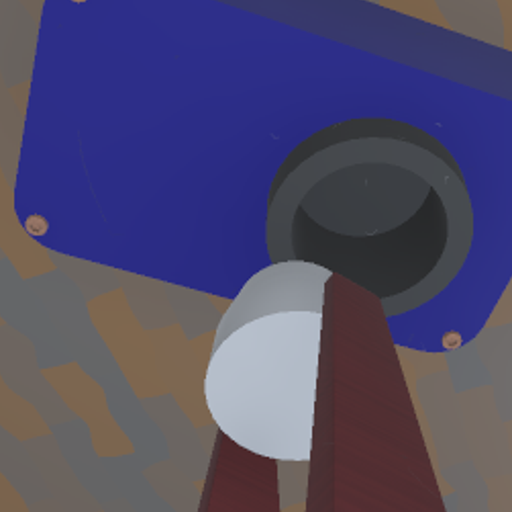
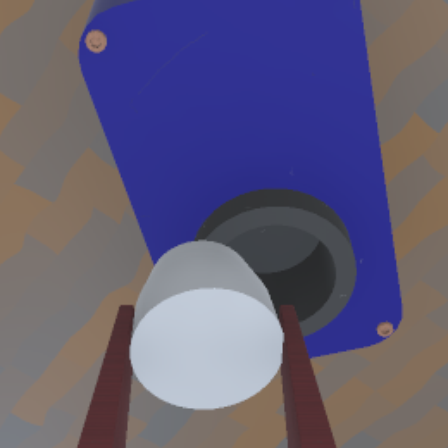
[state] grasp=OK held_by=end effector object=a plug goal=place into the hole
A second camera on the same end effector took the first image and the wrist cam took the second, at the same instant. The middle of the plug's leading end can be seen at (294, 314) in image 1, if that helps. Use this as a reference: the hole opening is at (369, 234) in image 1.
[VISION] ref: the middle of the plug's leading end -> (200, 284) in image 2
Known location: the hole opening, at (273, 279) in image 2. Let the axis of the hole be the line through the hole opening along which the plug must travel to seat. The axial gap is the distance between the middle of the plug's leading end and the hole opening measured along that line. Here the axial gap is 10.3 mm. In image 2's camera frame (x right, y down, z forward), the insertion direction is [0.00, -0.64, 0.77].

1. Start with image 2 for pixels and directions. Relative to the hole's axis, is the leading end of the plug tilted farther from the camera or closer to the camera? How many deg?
Farther, 1°

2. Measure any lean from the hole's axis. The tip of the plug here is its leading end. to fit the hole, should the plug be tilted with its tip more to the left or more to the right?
right

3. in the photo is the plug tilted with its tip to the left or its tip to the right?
left

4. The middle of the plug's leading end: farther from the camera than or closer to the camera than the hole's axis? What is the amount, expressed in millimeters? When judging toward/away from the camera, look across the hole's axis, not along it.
Closer, 7 mm

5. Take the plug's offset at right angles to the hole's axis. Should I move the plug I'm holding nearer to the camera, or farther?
I should move it farther.
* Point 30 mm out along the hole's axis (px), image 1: (379, 324)
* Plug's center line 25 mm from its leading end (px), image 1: (297, 388)
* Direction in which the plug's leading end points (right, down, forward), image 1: [-0.02, -0.58, 0.81]
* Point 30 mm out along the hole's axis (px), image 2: (282, 357)
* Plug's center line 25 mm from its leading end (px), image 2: (207, 351)
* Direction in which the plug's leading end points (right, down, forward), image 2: [-0.07, -0.62, 0.78]
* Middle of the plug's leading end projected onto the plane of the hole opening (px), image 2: (200, 259)
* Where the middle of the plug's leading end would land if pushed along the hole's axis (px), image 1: (294, 284)

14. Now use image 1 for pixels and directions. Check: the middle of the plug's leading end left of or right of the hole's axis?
Left

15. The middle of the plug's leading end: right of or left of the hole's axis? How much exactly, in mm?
Left, 16 mm
